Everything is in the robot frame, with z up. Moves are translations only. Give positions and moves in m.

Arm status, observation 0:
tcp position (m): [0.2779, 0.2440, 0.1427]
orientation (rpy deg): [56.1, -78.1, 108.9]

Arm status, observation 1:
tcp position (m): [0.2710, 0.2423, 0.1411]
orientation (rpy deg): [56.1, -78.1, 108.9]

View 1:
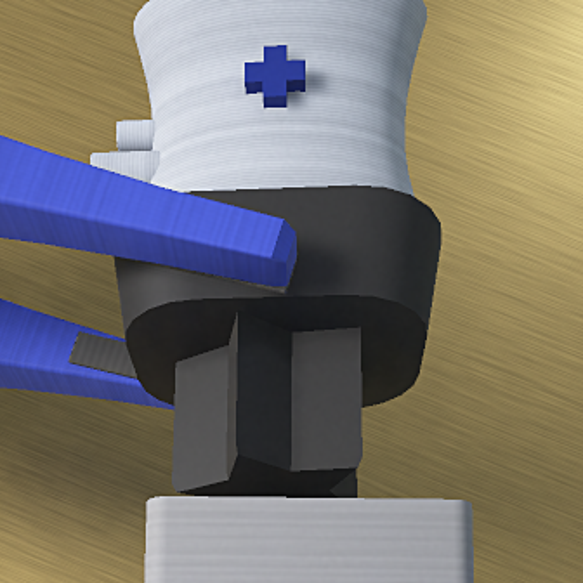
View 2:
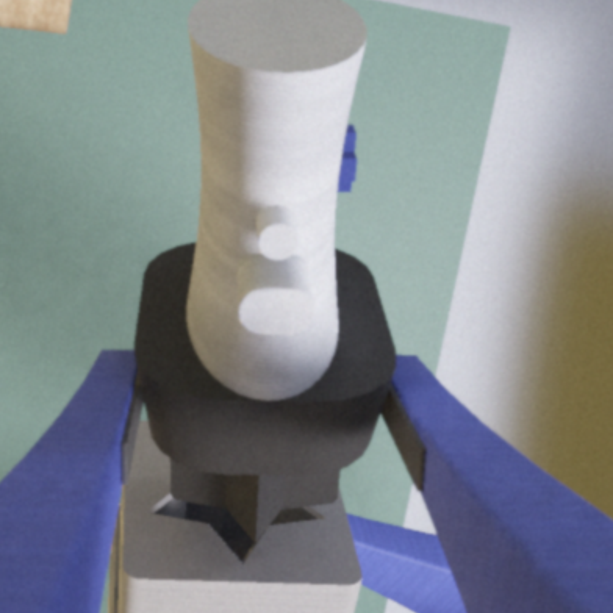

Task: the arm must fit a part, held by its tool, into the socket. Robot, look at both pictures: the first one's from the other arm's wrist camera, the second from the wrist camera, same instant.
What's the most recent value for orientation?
[56.1, -78.1, 108.9]
